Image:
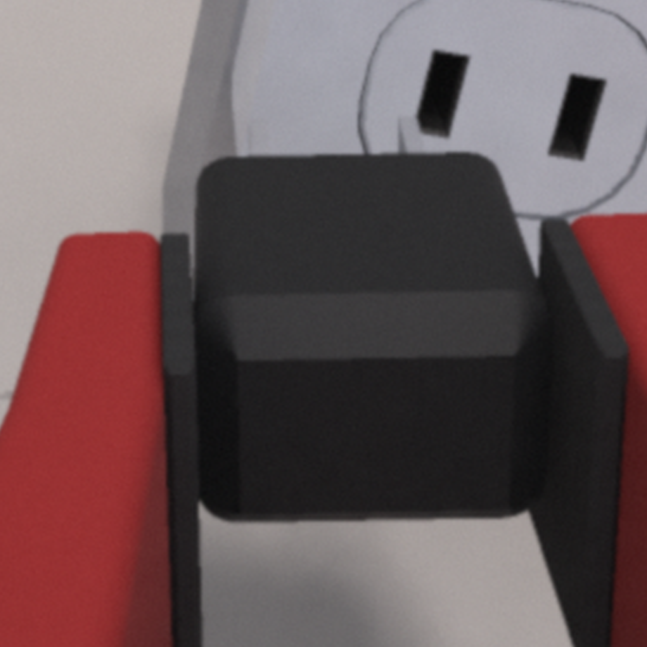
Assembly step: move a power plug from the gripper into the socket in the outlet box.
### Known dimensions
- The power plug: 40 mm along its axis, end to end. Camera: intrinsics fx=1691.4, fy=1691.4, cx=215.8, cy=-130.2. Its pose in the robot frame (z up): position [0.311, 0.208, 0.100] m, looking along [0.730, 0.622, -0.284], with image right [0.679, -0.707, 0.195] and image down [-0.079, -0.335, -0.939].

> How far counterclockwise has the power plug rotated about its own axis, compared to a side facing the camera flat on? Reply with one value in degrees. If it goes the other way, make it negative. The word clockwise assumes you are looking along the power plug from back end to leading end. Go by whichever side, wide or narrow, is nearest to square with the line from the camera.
-8
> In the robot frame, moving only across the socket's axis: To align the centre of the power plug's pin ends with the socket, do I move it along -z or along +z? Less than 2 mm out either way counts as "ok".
+z
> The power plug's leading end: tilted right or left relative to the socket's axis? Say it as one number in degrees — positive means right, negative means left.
1
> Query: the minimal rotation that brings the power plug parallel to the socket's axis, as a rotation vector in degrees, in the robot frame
[0, 0, 2]
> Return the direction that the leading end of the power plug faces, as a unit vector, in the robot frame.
[0.72, 0.69, 0.00]
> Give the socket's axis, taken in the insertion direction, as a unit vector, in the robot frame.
[0.70, 0.72, 0.00]
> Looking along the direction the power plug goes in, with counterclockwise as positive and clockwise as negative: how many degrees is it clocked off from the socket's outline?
12°
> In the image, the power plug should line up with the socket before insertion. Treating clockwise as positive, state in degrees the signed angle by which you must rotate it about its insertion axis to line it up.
+12°
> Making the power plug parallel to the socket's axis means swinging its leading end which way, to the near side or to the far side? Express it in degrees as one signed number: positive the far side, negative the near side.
-1
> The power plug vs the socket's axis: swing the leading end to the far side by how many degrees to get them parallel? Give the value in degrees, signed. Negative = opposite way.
-1
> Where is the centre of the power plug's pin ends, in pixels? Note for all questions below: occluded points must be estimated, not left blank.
(332, 149)
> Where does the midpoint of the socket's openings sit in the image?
(509, 106)
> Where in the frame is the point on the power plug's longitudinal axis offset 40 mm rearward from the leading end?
(375, 434)
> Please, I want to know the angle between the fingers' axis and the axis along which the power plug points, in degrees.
2°
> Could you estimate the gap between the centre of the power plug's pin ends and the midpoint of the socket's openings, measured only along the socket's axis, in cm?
0.74 cm
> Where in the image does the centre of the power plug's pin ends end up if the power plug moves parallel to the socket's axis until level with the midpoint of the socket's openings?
(324, 112)
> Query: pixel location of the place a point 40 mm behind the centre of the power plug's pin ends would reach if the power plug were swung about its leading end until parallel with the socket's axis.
(393, 436)
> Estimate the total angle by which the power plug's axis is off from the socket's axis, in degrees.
2°
